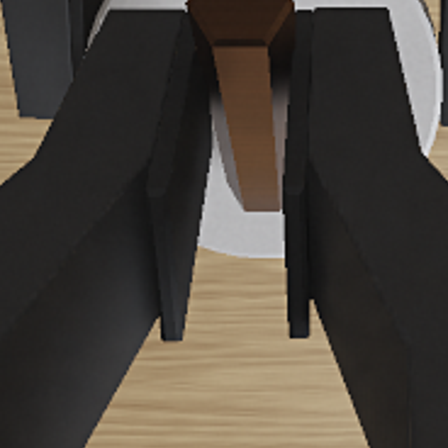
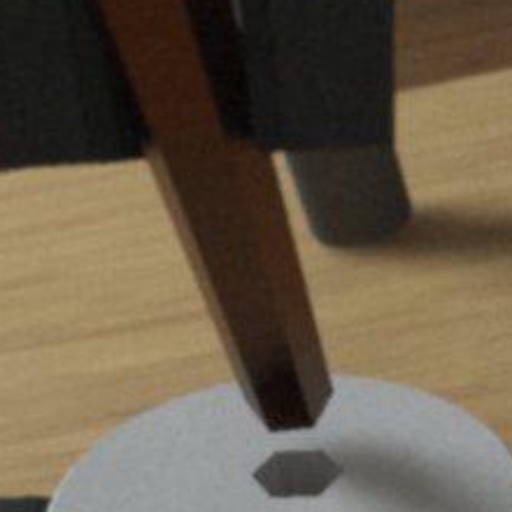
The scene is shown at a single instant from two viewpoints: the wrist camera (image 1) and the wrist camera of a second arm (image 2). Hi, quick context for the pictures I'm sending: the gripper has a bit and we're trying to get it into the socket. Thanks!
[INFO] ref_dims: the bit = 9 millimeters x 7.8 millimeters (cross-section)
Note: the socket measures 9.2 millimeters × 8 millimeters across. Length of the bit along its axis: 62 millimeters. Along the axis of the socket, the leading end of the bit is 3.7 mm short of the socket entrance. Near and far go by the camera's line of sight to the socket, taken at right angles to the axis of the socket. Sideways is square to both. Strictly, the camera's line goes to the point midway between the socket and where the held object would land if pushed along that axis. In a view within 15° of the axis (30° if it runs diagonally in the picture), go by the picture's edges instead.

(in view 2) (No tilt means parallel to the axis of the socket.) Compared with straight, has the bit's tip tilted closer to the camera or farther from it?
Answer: Farther from the camera.
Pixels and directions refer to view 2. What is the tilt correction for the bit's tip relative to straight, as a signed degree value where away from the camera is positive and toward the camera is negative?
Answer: -30.3°
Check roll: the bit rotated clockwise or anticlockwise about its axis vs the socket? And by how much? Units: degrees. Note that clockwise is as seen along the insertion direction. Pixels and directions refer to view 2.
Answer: Anticlockwise, 2.0°
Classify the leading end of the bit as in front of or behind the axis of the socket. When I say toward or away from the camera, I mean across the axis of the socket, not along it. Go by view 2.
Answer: Behind
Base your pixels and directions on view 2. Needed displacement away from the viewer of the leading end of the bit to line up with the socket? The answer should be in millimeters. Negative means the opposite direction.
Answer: -7.9
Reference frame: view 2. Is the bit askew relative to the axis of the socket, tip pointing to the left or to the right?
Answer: Right
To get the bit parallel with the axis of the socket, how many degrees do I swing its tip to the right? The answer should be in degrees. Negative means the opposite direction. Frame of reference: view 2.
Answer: -6.1
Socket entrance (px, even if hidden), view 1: x=260, y=115
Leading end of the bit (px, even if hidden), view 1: x=262, y=183
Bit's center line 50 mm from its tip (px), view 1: x=246, y=48
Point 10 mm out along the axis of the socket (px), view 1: x=251, y=135
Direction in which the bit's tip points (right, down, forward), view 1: [-0.11, 0.33, 0.94]
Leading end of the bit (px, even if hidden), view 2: x=290, y=398
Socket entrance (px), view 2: x=297, y=473
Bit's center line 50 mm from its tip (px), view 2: x=166, y=26
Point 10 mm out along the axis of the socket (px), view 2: x=288, y=384
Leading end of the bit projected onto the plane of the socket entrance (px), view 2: x=293, y=429
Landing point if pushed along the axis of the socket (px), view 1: x=265, y=175
